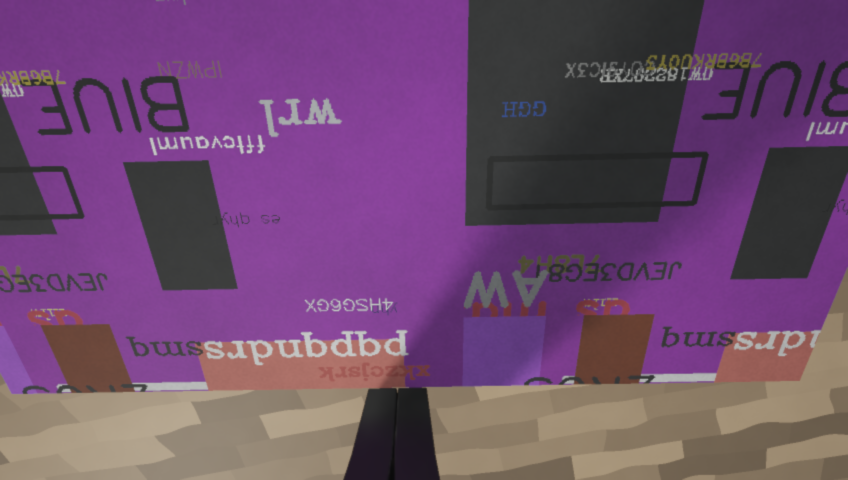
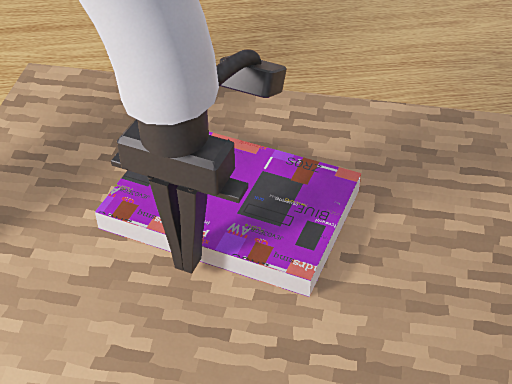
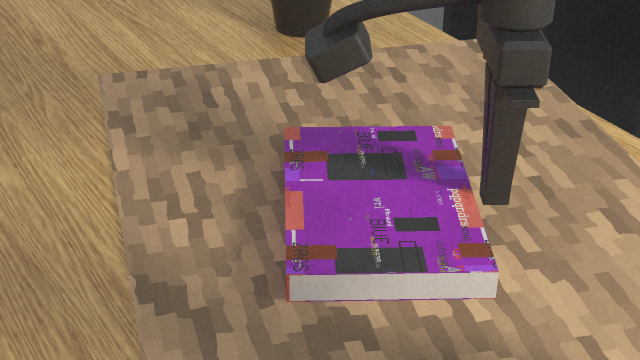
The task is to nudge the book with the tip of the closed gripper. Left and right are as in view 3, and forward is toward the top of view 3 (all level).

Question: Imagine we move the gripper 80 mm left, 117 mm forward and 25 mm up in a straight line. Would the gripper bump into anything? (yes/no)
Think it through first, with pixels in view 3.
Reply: Path of the gripper's tip: (493, 199) to (380, 99)
Height above the table: 15 mm to 40 mm
After 13 mm, a finger hits the book at (468, 177).
Answer: yes
